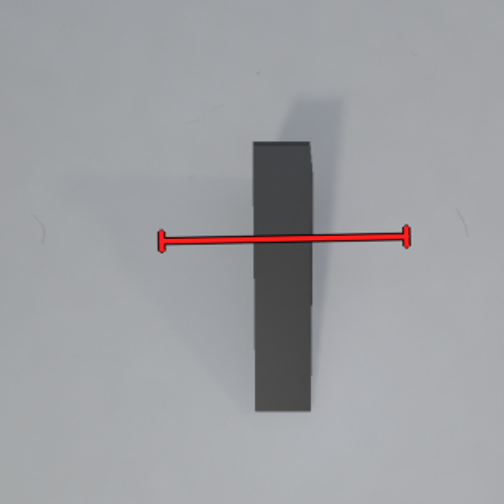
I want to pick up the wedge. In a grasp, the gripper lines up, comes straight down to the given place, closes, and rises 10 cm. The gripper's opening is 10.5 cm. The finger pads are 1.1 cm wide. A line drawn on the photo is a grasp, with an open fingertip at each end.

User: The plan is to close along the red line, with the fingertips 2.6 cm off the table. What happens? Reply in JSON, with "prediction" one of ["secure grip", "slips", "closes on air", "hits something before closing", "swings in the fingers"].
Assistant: {"prediction": "secure grip"}
